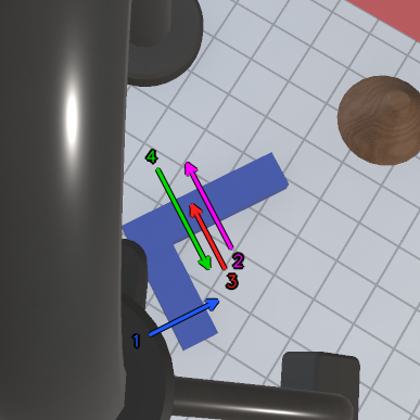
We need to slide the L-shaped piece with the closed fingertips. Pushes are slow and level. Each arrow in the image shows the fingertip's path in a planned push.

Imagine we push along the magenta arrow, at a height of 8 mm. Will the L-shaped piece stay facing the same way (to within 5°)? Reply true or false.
false
